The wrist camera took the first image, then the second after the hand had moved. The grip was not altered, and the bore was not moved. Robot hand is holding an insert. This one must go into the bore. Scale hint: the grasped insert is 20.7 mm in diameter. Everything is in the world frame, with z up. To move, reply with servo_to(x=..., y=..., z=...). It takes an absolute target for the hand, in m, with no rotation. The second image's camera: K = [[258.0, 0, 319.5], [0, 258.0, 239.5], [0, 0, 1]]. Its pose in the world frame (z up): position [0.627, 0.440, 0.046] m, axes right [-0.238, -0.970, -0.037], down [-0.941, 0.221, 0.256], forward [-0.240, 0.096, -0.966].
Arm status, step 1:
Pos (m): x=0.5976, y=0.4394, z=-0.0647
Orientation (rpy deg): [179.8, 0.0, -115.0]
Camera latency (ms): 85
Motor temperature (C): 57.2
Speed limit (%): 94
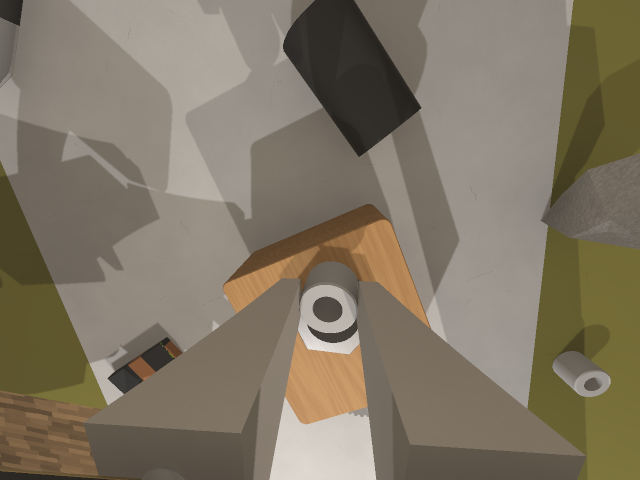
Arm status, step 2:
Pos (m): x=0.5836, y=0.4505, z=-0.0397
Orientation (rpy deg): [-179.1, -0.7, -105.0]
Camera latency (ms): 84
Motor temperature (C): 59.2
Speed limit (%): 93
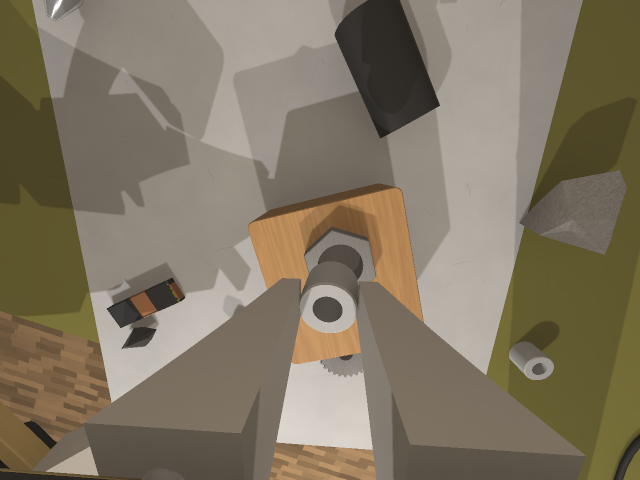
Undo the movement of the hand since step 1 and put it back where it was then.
servo_to(x=0.5976, y=0.4394, z=-0.0647)

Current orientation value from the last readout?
[-179.1, -0.7, -105.0]
